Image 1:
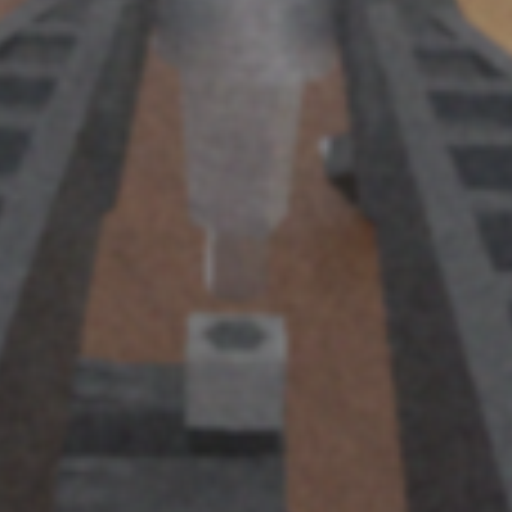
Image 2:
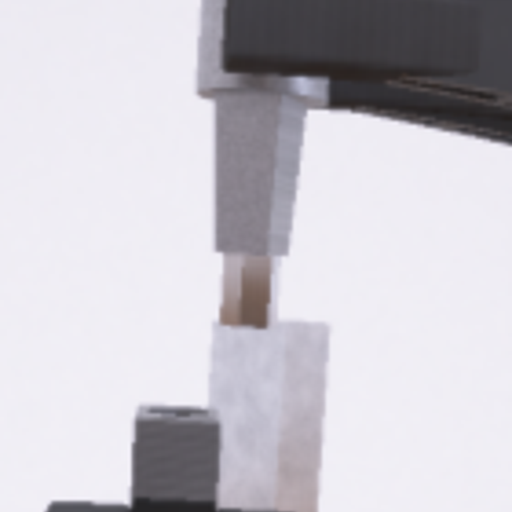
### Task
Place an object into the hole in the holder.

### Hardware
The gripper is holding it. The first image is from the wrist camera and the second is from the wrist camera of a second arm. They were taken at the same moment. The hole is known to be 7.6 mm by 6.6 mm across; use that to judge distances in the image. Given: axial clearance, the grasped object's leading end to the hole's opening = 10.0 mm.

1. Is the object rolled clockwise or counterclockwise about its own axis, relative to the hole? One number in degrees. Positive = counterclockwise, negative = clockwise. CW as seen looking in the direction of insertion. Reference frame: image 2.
-21

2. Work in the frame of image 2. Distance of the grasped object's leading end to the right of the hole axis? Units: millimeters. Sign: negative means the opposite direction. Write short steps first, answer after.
Tip at (248, 326), hole at (178, 411)
Gap along the axis ≈ 10.0 mm
Pushed straight in, it lands at (242, 415)
Its miss has a component of 64.7 px right
Scale that way ≈ 8.88 px/mm
Offset = 64.7 / 8.88 = 7.3 mm
So: 7.3

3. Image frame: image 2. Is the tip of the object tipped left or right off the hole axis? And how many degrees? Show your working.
Tip at (248, 326)
20 mm back along its center line: (258, 147)
If it were straight, that would be at (258, 147)
The difference has a component of 0.0 px right
At about 9.06 px/mm, that's 0.0 / 9.06 = 0.0 mm
Its back end leans asin(0.0 / 20) = 0° that way
So: 0°
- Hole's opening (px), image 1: (236, 335)
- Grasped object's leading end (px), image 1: (236, 288)
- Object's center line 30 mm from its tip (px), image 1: (245, 9)
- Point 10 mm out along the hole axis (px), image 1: (238, 255)
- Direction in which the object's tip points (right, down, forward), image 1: [-0.05, 0.95, 0.31]
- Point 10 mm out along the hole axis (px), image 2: (182, 323)
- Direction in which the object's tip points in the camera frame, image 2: [-0.06, 0.97, 0.22]
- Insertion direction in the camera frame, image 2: [-0.06, 0.97, 0.22]
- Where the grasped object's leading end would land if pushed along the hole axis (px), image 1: (234, 370)
